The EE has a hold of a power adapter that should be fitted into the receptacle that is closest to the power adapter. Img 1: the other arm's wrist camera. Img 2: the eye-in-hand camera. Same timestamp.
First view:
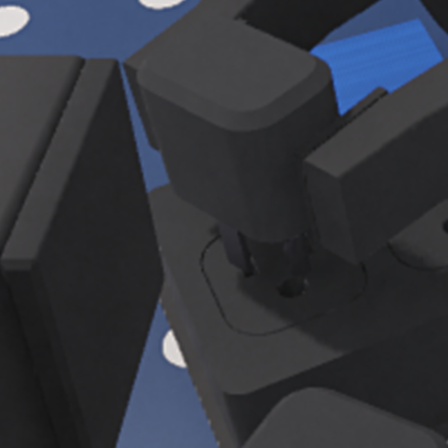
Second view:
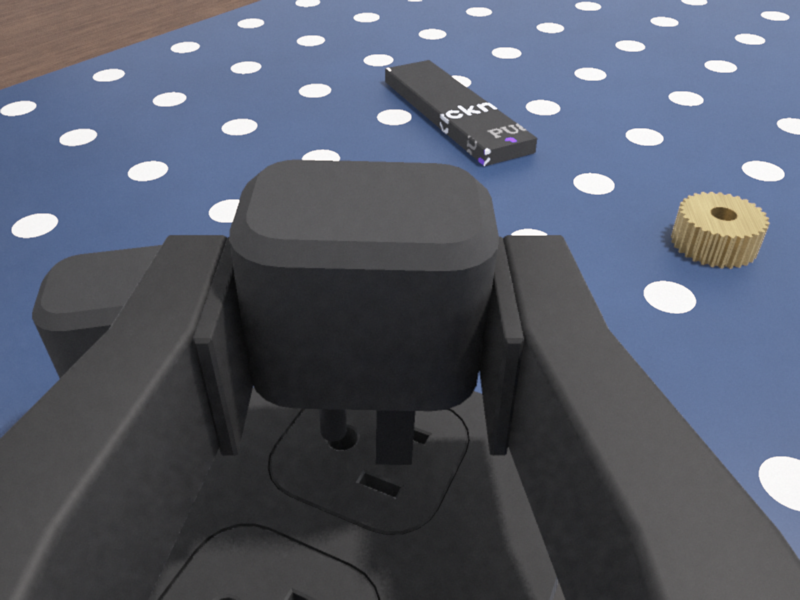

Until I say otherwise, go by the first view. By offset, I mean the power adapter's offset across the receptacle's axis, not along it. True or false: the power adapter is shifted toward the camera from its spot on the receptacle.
True
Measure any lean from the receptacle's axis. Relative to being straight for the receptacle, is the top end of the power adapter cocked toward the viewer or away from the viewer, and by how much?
Away from the viewer, 2°
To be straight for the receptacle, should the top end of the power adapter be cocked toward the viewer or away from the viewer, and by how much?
Toward the viewer, 2°
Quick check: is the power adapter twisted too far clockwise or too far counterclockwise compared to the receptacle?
counterclockwise
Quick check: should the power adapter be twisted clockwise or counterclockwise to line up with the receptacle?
clockwise
